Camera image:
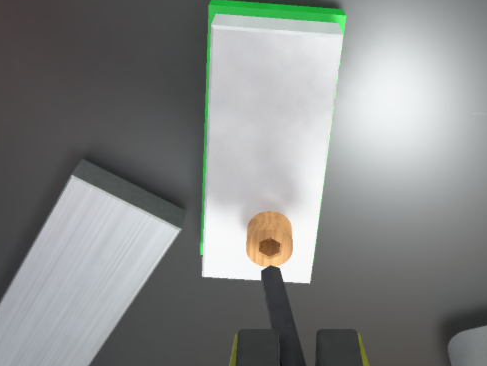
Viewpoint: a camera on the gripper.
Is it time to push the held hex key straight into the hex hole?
Not yet. Tilt the held hex key's tail end 11° left and 3° toward the camera, pivoting on its leading end. Roll it 5° clockwise, as seen from its tail end. Move the held hex key 1.4 mm toward the camera. Then push it straight in.
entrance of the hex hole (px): (269, 248)
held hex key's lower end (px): (270, 272)
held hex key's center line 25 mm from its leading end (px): (289, 351)
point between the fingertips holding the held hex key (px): (297, 349)
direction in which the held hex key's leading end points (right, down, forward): [-0.20, -0.40, 0.89]
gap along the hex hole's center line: 8.3 mm
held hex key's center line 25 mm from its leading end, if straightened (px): (269, 348)
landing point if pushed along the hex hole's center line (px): (270, 252)
